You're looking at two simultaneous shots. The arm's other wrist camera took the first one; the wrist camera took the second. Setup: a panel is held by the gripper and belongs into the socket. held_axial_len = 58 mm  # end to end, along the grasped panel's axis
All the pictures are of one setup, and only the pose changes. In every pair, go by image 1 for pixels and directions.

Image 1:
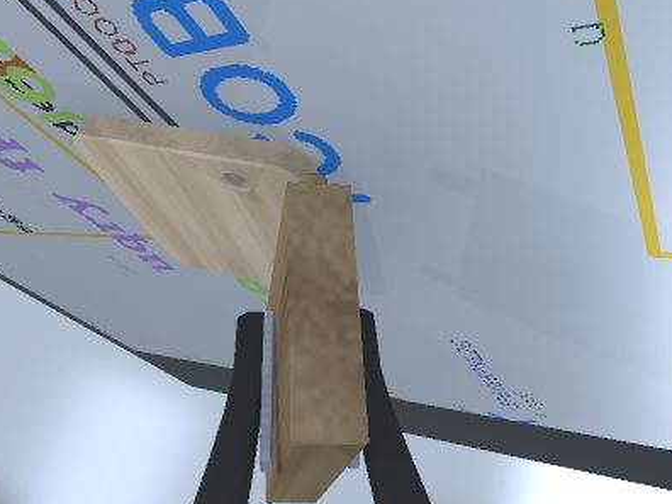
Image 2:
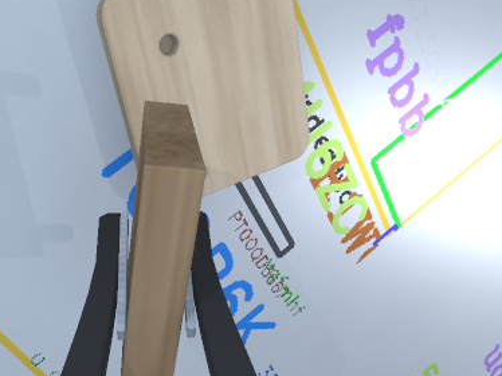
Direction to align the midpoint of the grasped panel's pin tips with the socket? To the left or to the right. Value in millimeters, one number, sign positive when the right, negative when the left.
-10.3

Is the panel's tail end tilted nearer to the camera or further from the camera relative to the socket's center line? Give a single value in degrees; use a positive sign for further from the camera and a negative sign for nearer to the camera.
-10

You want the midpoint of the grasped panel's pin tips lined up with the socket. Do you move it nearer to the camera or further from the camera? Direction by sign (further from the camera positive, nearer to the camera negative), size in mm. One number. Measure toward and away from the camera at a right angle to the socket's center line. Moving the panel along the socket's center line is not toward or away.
25.4

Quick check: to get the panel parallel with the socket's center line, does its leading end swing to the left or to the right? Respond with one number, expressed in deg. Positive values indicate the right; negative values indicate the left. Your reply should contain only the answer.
19

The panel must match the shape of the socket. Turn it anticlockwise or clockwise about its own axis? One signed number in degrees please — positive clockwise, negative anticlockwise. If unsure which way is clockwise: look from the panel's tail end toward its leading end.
-19
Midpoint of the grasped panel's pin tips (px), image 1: [300, 236]
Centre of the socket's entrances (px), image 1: [262, 228]
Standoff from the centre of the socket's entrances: 9.2 mm

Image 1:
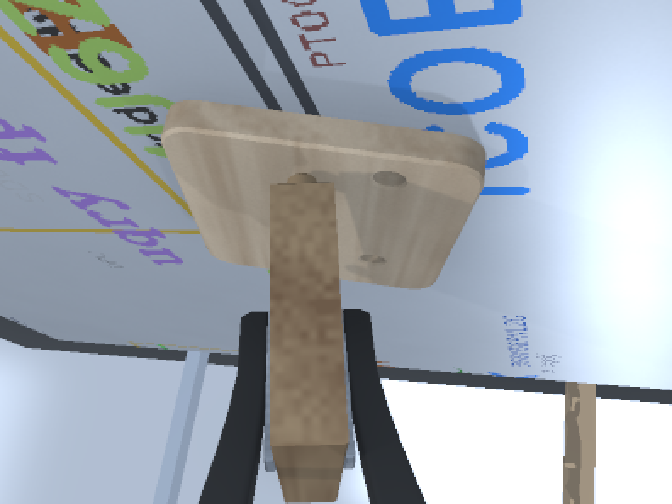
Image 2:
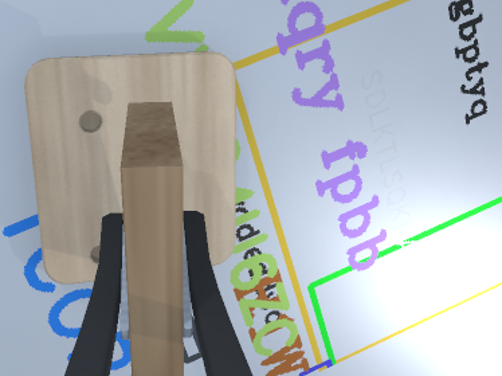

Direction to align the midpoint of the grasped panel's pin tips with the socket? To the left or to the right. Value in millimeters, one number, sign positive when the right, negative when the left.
18.2

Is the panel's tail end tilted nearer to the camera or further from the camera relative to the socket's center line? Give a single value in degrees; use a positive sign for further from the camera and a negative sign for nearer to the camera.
-8

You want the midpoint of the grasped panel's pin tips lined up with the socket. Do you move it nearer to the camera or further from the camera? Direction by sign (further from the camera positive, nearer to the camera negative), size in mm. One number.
-1.1

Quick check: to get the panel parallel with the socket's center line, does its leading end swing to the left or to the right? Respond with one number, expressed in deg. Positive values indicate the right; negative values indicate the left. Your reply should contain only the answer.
10

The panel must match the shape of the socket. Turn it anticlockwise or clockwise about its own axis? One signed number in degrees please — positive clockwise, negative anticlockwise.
0
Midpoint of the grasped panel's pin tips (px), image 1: [303, 236]
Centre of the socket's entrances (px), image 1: [379, 225]
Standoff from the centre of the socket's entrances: 5.4 mm

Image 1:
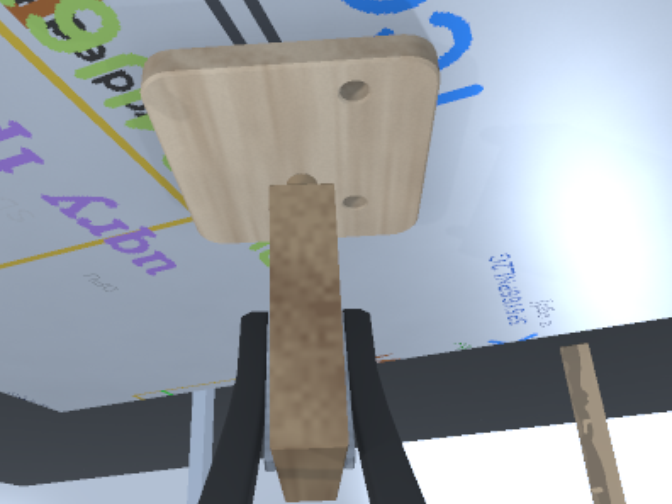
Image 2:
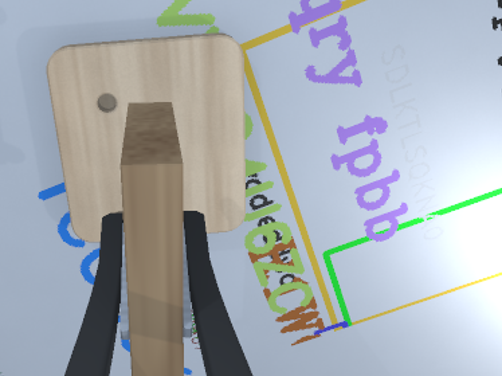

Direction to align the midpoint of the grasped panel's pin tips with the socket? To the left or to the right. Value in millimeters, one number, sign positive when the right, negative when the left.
14.2

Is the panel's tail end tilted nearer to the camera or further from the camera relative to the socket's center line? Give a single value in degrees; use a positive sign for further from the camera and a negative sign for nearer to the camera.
0

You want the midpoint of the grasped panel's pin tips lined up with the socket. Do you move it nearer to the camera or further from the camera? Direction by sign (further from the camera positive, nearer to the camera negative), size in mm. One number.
0.9

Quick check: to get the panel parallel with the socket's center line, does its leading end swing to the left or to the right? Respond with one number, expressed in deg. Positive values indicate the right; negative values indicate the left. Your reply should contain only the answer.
0

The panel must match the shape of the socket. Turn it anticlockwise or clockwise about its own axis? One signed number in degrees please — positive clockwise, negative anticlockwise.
-3
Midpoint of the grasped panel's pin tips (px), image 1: [303, 235]
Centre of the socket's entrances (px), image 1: [354, 154]
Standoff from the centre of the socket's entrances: 24.5 mm
